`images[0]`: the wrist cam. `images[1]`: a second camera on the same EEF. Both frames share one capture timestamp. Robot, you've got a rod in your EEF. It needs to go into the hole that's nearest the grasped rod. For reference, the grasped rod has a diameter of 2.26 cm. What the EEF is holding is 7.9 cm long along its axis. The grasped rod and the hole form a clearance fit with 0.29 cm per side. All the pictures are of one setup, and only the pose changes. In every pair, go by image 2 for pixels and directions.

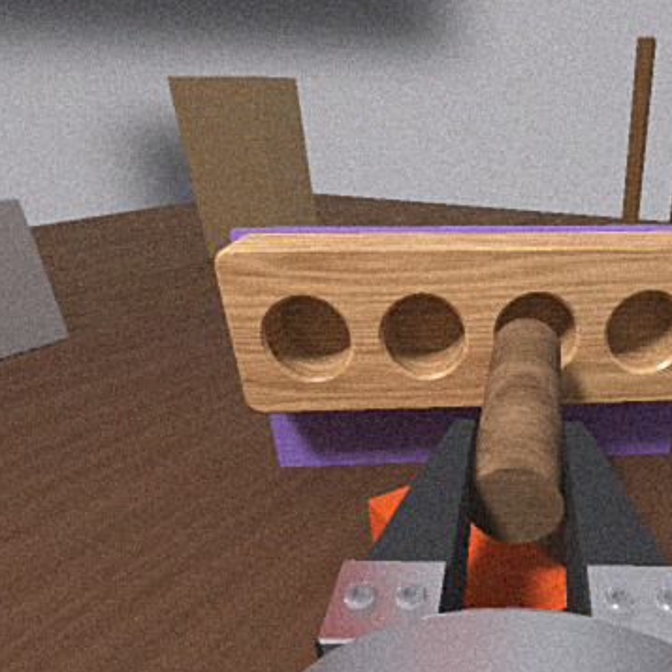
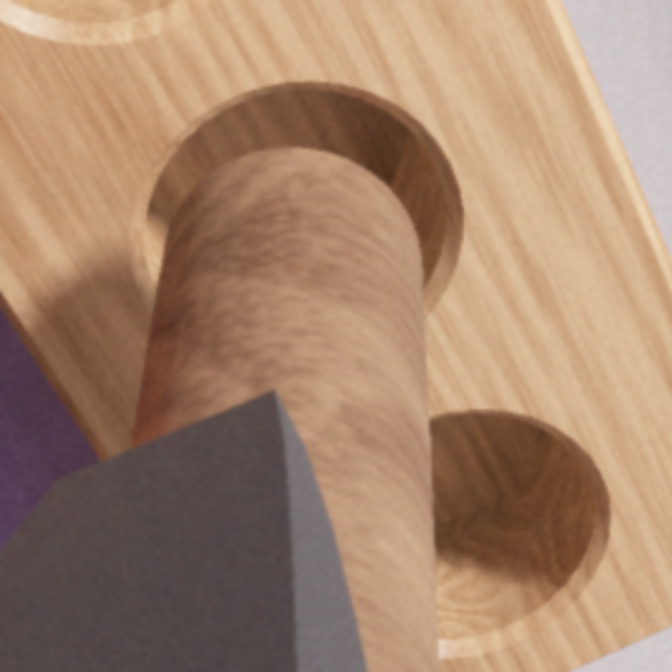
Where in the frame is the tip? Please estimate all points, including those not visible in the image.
[291, 271]
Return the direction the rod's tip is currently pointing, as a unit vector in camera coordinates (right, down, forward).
[0.03, -0.57, 0.82]

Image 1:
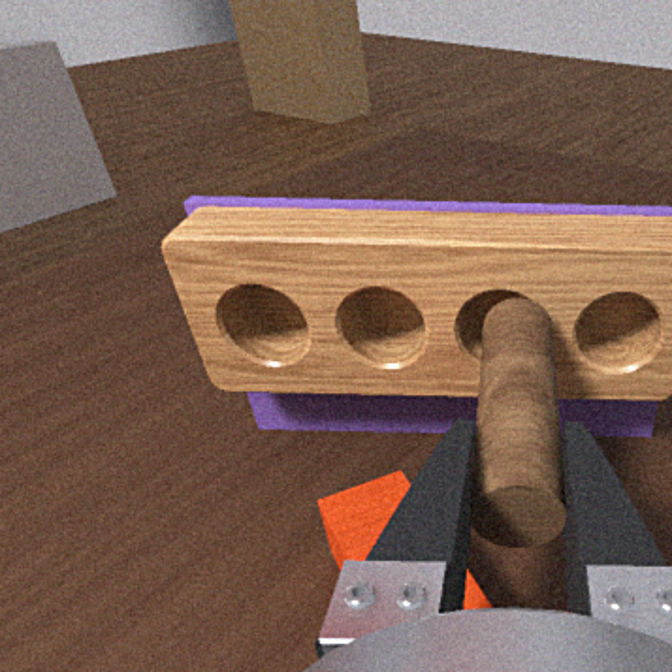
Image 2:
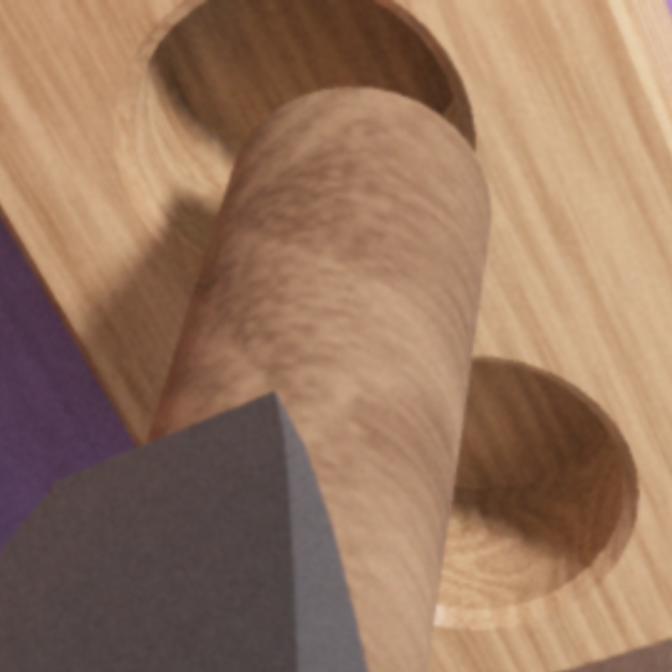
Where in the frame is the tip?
[358, 209]
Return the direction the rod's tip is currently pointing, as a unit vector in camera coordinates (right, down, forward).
[0.14, -0.64, 0.75]

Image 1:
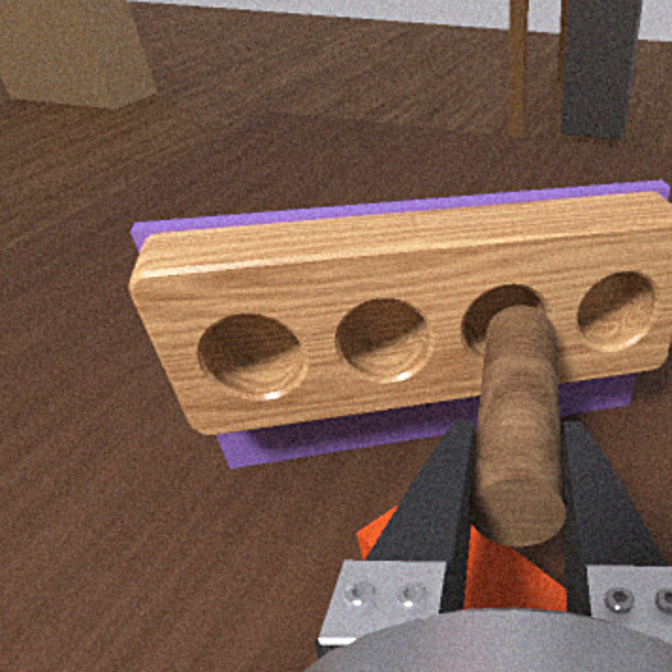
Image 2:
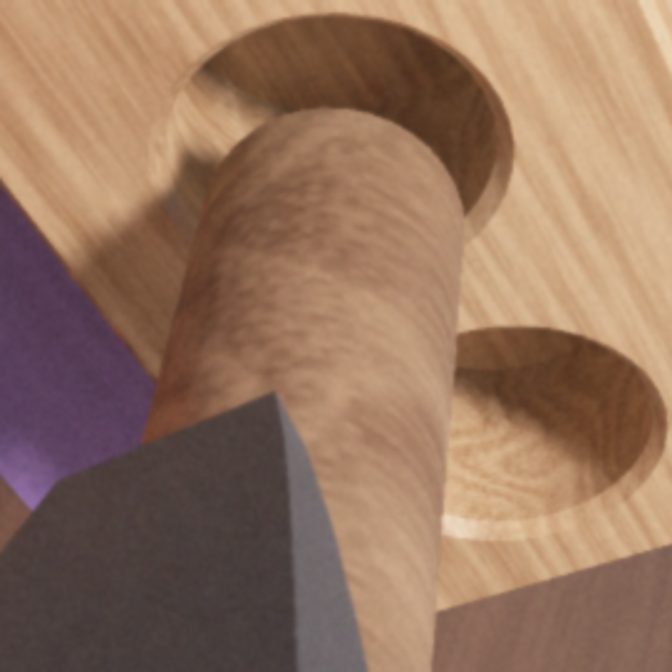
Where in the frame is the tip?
[332, 230]
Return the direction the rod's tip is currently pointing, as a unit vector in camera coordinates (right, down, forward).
[0.10, -0.62, 0.78]
